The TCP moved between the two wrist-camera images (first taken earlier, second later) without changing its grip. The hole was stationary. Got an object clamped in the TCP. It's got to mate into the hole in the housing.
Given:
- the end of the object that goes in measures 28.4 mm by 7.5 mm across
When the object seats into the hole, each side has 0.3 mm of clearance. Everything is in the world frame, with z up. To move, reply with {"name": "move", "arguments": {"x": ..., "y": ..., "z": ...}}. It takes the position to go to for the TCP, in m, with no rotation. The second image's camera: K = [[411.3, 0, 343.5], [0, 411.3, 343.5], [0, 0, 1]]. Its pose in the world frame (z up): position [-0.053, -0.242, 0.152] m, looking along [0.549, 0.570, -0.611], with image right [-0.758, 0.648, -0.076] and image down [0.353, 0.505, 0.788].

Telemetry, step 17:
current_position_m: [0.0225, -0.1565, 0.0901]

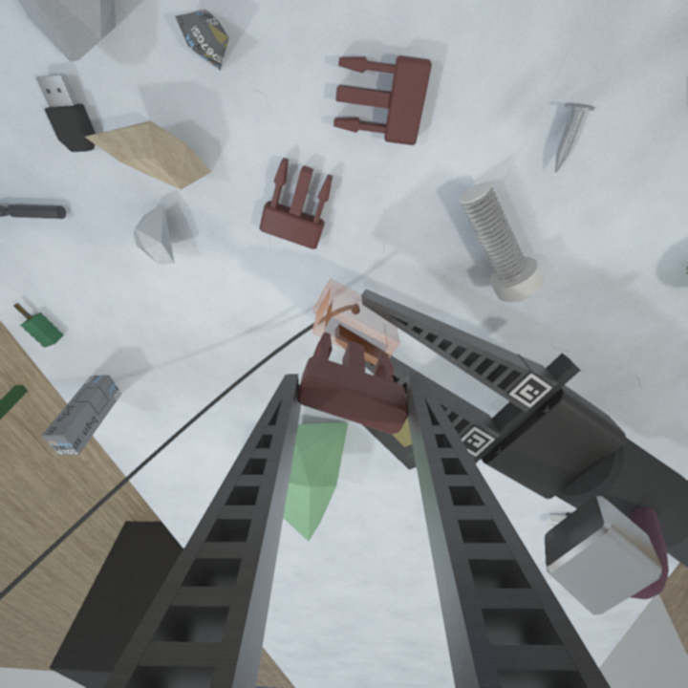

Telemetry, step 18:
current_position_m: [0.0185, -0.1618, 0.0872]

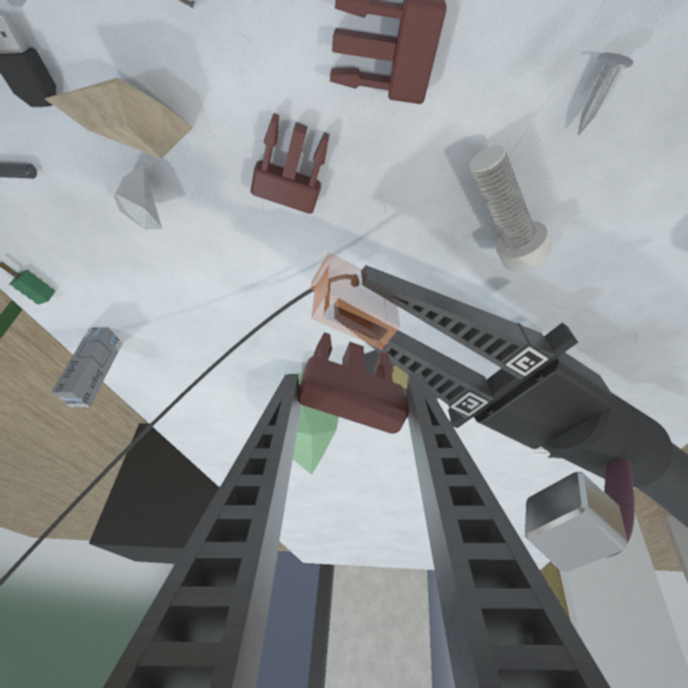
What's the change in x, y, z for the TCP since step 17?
[-0.0040, -0.0053, -0.0029]

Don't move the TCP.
{"name": "move", "arguments": {"x": 0.0185, "y": -0.1618, "z": 0.0872}}
